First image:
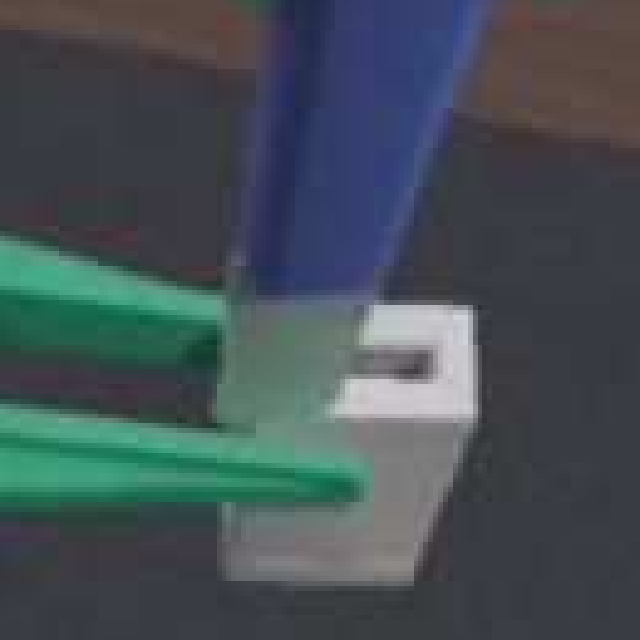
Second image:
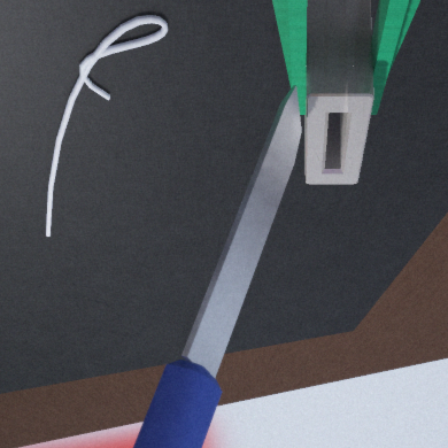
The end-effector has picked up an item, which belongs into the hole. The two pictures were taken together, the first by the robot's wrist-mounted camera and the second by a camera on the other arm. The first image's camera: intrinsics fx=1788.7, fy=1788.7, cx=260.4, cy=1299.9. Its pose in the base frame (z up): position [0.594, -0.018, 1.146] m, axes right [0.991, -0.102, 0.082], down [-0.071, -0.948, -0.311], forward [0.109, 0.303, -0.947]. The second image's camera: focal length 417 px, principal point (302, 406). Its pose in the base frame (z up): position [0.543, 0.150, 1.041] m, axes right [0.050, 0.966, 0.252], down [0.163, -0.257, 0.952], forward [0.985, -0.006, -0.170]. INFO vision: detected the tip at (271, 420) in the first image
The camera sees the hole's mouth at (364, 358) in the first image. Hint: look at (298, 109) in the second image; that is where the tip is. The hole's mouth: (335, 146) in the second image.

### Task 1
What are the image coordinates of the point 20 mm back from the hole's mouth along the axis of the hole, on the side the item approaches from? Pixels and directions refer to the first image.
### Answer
(390, 265)
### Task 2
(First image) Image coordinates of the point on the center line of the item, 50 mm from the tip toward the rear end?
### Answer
(299, 309)
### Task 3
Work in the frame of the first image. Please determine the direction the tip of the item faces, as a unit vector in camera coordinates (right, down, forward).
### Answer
[-0.05, -0.24, 0.97]
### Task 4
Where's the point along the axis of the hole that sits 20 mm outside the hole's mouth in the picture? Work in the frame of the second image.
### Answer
(336, 212)
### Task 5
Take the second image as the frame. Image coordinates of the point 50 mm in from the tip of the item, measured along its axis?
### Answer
(229, 290)
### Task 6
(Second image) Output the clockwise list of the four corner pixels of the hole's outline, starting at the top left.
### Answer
(328, 115), (347, 115), (340, 171), (324, 171)
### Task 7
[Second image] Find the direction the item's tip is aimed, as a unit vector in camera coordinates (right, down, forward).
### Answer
[0.29, -0.93, 0.21]
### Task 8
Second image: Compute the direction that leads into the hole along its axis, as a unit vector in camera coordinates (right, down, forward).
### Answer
[0.00, -0.99, 0.16]
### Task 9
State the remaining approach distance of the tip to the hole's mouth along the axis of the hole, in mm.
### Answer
2 mm
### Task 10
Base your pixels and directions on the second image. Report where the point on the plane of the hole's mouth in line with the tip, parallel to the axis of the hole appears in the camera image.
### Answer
(298, 103)
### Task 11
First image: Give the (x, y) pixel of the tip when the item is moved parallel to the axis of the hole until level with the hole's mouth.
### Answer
(270, 427)
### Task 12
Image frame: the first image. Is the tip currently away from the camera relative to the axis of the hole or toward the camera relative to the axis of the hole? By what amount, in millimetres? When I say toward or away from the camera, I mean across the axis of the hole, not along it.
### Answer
toward, 13 mm
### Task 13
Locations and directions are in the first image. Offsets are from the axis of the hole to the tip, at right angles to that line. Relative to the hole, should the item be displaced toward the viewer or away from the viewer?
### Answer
Away from the viewer
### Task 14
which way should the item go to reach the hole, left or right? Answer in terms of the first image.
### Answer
right
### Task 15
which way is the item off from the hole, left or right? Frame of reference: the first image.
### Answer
left
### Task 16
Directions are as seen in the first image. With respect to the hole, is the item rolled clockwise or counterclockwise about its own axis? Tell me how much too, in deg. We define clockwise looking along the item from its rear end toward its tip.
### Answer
counterclockwise, 7°
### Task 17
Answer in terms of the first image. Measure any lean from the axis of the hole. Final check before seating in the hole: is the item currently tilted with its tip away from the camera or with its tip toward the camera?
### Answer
It is tilted with its tip 17° away from the camera.
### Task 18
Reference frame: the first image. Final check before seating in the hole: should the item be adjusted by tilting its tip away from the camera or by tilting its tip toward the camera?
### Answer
It should be adjusted by tilting its tip 17° toward the camera.
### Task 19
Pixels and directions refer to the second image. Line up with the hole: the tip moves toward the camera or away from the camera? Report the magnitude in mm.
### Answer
away, 14 mm
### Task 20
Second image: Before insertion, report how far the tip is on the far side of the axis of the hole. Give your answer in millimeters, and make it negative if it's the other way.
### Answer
-14
